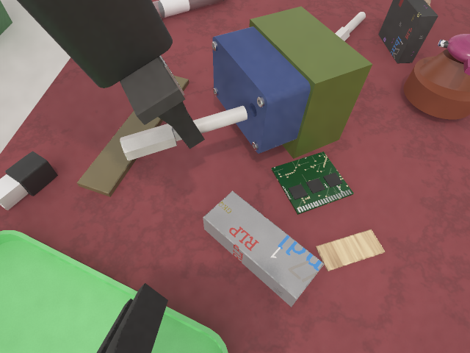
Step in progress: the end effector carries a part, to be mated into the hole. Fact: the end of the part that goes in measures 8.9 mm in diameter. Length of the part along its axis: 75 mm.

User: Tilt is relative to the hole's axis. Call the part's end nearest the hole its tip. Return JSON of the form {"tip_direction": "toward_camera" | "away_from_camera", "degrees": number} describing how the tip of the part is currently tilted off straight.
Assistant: {"tip_direction": "toward_camera", "degrees": 6}
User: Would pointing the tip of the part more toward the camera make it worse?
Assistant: Yes
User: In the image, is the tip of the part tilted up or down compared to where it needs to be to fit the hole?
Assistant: down
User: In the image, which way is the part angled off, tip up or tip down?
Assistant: Tip down
